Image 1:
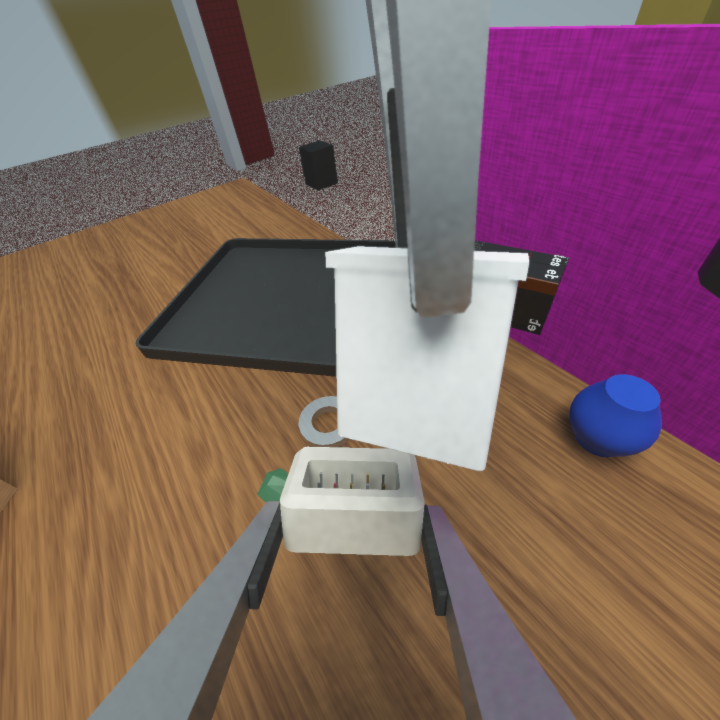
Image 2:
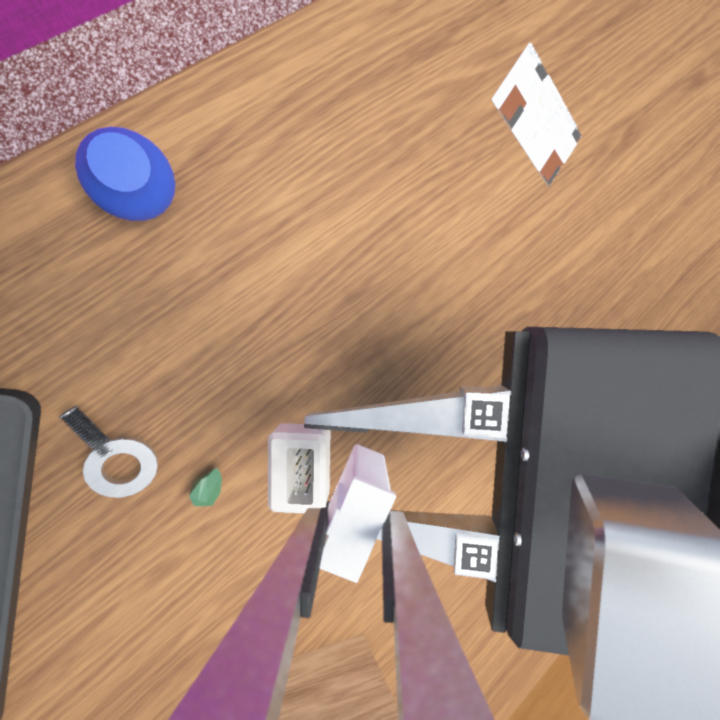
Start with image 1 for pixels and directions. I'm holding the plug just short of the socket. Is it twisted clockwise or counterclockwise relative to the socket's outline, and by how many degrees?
Clockwise, 21 degrees.

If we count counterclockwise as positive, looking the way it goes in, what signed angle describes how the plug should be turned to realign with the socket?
21°

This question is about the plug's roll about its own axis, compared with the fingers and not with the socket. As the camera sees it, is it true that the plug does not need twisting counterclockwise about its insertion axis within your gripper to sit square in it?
No

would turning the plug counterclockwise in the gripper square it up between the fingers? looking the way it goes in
yes

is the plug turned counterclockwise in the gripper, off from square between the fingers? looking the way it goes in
no

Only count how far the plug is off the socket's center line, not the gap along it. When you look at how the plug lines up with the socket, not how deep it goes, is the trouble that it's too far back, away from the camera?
No

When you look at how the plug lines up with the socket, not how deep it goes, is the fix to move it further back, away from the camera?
Yes

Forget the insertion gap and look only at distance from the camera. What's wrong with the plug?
Too close to the camera.

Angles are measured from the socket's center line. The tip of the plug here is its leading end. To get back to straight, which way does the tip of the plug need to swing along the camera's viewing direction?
Toward the camera

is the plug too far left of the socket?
no
